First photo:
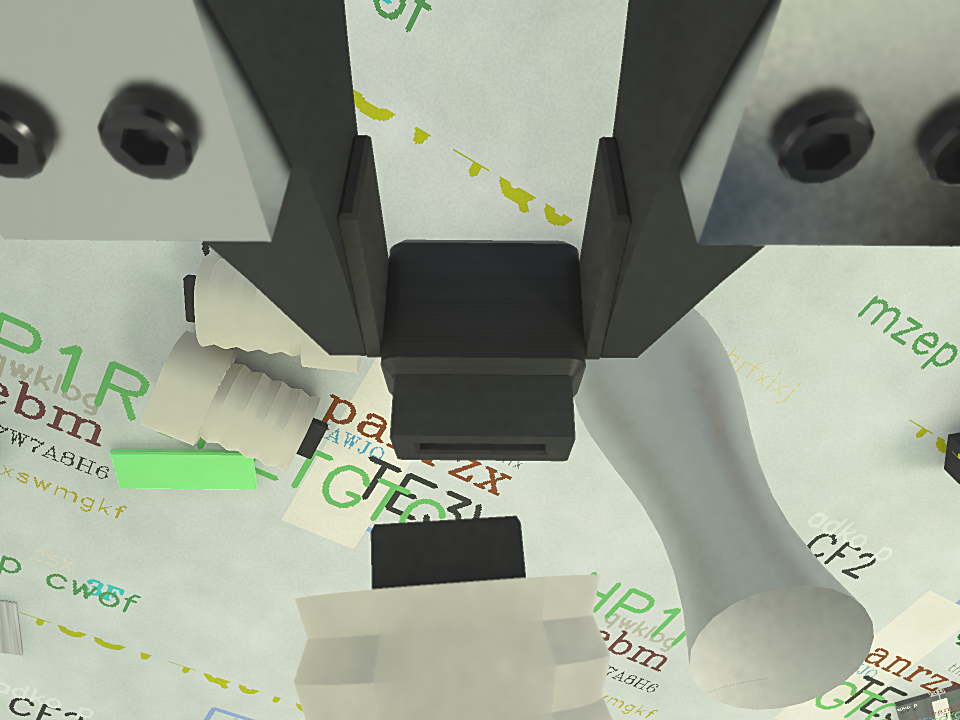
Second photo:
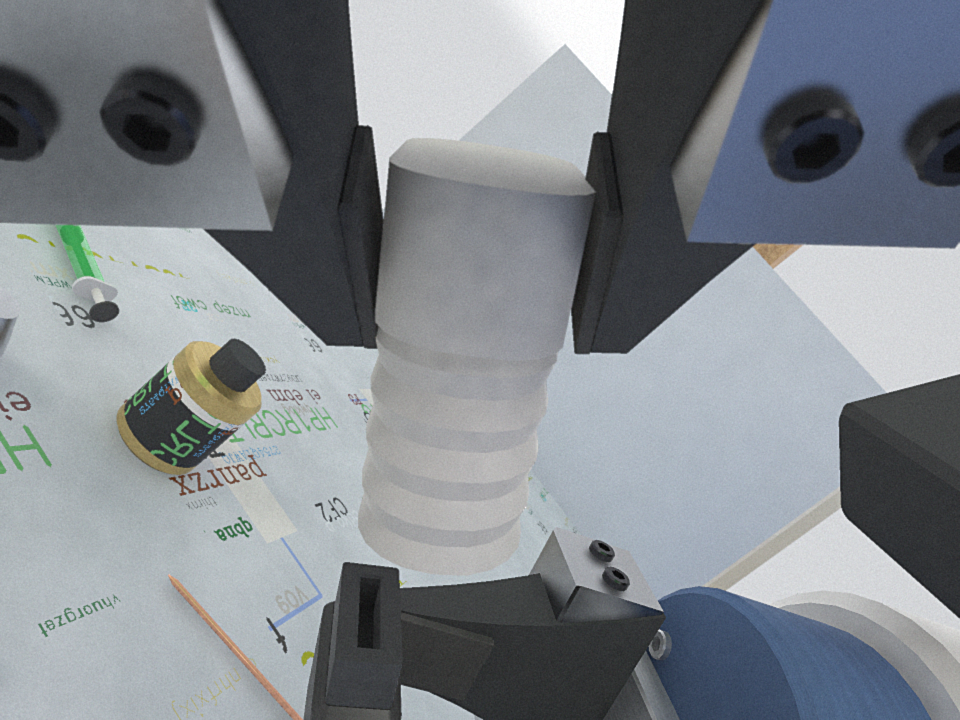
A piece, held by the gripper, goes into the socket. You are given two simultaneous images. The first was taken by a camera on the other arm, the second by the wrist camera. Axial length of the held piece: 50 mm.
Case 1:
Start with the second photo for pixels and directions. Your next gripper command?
Swing the piece's tail end 4.8° right and 5.8° away from the camera, pivoting on its tip. Twist it 7.2° counterclockwise, as seen from its tail end. Move the piece 6.5 mm left and 4.5 mm towards the camera. Then slide it straight in.

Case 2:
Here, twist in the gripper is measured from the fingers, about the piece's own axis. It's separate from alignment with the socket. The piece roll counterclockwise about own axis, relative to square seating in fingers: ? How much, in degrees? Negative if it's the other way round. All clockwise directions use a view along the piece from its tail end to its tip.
-0.1
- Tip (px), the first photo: [445, 521]
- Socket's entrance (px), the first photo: [482, 449]
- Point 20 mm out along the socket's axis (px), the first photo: [480, 652]
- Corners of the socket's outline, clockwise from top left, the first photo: [417, 444], [547, 445], [545, 453], [419, 452]
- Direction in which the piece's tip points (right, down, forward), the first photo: [-0.08, -0.94, 0.34]
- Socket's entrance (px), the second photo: [370, 608]
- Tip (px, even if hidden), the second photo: [436, 540]
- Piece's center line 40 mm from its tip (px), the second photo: [479, 252]
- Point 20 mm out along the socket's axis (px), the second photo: [399, 476]
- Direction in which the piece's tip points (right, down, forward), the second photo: [-0.14, 0.91, 0.40]
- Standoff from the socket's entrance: 9.4 mm
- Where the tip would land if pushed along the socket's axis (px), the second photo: [422, 597]
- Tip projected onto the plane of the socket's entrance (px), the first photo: [448, 425]

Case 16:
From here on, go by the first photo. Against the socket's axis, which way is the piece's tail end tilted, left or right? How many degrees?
Right, 5.0°

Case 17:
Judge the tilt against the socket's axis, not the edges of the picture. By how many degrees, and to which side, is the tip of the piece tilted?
5.0° to the left

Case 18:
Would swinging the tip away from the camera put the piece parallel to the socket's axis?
Yes

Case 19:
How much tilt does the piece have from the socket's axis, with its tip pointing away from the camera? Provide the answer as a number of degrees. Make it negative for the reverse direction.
-5.6

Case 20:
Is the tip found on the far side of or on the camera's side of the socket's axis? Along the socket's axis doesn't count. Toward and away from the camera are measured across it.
Camera's side
